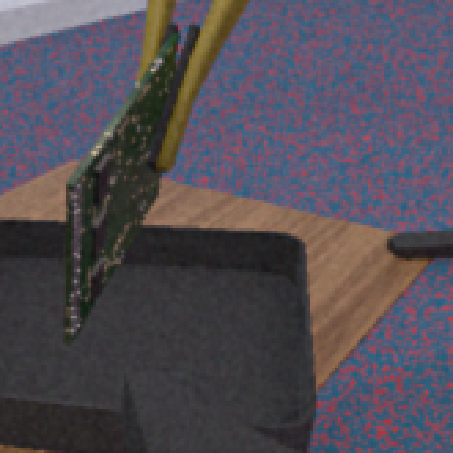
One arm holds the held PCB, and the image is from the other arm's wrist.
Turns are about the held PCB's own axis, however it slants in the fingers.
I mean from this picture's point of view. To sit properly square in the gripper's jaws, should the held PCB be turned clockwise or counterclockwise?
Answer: Counterclockwise
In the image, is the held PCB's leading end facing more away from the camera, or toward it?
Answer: Toward
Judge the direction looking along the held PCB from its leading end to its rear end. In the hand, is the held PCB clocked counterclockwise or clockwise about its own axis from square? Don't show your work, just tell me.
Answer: Clockwise
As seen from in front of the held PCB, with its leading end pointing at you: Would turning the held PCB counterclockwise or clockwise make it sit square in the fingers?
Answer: Counterclockwise
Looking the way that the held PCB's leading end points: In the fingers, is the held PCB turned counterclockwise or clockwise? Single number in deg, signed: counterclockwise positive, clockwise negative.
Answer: +10
